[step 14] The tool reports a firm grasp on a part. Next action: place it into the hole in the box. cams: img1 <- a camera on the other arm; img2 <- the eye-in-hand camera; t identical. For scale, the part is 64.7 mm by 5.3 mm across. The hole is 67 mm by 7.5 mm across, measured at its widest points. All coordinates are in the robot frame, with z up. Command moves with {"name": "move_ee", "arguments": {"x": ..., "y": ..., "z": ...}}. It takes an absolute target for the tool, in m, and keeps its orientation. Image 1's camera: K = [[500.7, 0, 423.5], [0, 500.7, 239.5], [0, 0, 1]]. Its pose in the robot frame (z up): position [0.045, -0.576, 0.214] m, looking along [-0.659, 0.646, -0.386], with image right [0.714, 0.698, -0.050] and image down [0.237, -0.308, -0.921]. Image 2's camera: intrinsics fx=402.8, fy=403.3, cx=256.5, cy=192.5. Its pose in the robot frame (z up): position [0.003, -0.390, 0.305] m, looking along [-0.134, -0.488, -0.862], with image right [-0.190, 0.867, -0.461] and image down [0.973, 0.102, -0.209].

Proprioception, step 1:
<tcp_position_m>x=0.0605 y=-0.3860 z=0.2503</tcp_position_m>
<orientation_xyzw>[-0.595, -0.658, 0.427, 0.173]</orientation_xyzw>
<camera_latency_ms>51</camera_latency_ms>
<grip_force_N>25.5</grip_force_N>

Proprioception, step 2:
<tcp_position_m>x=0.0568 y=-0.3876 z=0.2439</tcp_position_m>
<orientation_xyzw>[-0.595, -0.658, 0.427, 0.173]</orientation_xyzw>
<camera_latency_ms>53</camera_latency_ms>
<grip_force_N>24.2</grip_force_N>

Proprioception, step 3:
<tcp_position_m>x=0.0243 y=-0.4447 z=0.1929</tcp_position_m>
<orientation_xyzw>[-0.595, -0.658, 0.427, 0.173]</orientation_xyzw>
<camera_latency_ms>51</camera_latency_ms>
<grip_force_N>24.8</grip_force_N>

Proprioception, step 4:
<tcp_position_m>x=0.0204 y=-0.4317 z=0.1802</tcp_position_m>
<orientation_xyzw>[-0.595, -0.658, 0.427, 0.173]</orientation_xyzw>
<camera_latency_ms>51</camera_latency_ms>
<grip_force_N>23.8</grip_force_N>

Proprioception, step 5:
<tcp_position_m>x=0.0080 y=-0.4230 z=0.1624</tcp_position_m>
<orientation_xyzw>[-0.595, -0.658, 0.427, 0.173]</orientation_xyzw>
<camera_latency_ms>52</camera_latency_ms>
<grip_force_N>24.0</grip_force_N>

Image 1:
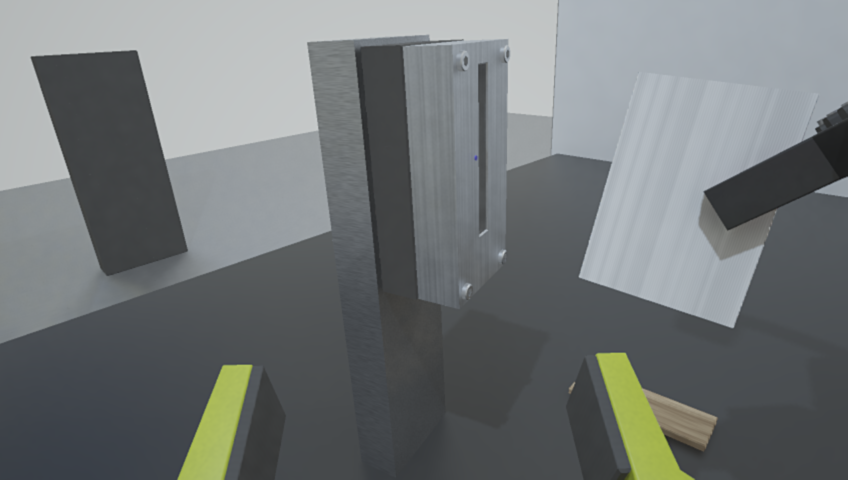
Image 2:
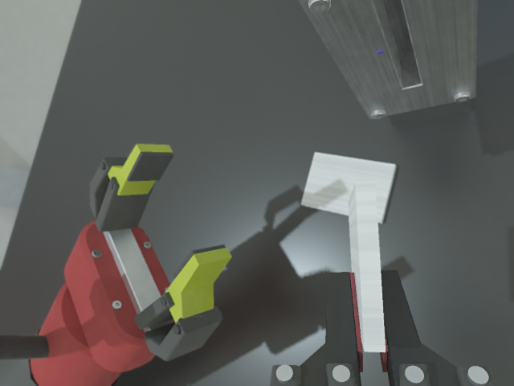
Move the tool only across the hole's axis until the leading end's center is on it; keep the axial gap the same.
{"name": "move_ee", "arguments": {"x": 0.0036, "y": -0.4046, "z": 0.1623}}
